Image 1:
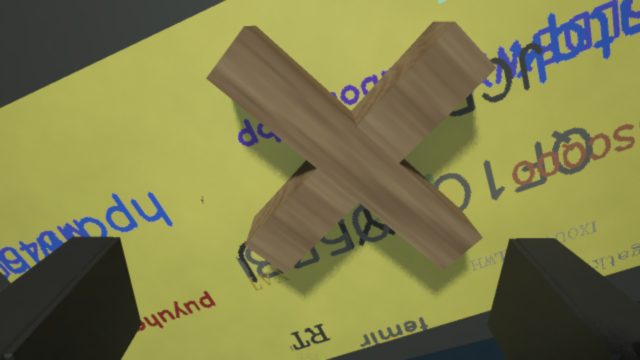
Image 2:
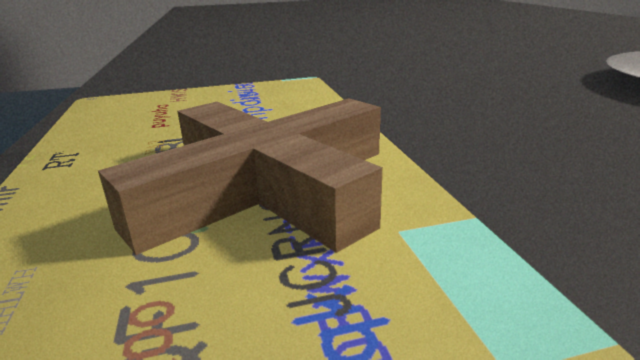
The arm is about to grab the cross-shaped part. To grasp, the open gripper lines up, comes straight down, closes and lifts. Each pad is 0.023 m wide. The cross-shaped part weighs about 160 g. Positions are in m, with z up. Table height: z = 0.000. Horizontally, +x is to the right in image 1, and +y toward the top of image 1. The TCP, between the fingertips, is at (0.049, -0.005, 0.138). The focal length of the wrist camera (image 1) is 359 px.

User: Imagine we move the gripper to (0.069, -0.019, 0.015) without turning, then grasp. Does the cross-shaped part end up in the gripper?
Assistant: Yes.

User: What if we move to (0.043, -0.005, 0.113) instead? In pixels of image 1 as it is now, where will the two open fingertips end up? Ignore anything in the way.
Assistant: (154, 222) and (435, 223)

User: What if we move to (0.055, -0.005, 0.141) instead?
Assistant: (159, 290) and (533, 291)

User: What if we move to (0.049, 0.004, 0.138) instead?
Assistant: (123, 247) and (505, 248)

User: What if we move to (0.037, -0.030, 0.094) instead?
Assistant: (173, 258) and (395, 259)

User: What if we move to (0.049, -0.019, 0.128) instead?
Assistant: (163, 299) and (467, 300)

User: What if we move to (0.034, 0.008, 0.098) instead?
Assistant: (139, 161) and (398, 163)

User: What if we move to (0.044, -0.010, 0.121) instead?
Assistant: (149, 254) and (446, 255)
